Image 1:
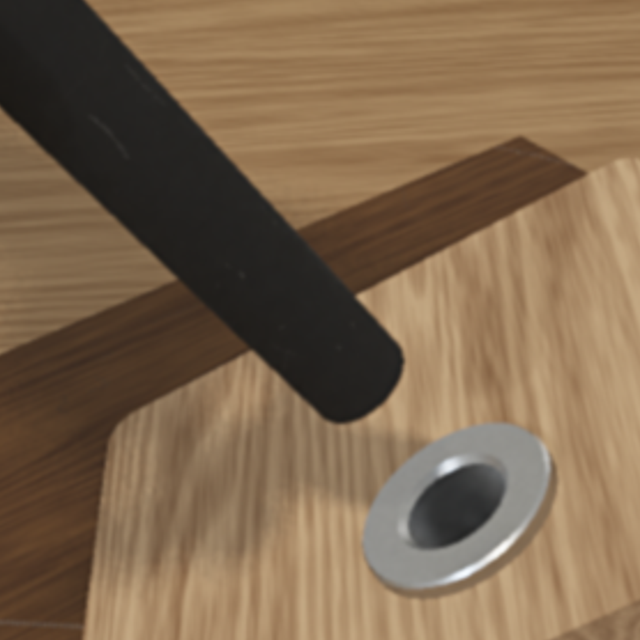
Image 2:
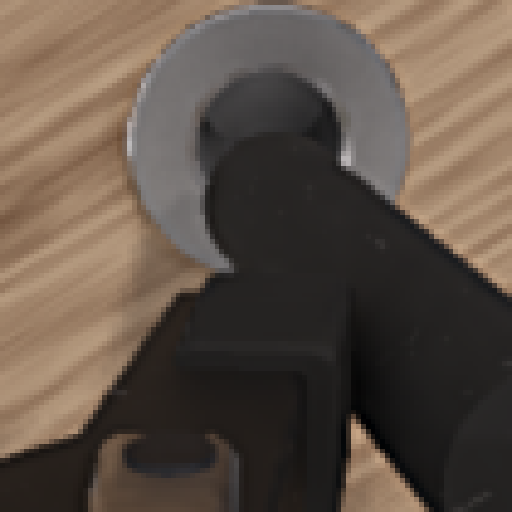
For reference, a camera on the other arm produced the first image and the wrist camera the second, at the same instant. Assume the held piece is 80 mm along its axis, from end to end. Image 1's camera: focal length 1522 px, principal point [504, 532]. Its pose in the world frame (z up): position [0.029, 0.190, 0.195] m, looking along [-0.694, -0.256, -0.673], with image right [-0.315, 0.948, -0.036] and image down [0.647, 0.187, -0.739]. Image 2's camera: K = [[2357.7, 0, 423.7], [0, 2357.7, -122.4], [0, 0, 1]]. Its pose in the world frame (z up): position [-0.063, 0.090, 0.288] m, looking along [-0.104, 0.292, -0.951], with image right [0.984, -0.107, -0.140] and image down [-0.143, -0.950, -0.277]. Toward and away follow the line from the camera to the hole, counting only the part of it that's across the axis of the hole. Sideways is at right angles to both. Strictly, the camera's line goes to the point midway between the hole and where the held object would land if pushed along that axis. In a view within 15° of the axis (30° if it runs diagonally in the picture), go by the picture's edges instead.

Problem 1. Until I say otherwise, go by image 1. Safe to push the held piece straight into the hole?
Not yet. Tilt the held piece's rear end 5° to the right and 8° further from the camera, pivoting on its tip. Then slide it straight in.
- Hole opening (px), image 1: [452, 500]
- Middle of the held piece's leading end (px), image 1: [359, 379]
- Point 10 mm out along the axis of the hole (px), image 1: [412, 449]
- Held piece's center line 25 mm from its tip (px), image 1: [229, 246]
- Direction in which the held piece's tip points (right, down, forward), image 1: [0.48, 0.49, 0.73]
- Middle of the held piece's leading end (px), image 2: [275, 203]
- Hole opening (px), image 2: [270, 145]
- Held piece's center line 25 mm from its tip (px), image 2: [336, 264]
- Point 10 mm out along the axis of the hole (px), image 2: [273, 168]
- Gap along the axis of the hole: 22.3 mm
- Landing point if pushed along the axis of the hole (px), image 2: [267, 147]
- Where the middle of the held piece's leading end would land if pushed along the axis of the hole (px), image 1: [451, 499]
